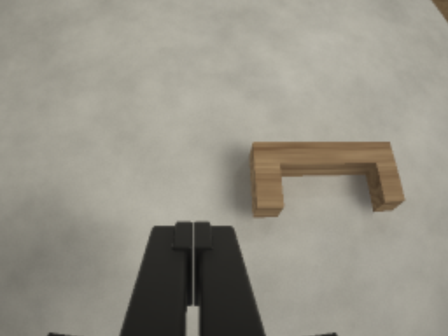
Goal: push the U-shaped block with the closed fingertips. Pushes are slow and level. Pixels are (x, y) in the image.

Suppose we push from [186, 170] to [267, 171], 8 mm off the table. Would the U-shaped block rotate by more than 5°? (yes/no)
no
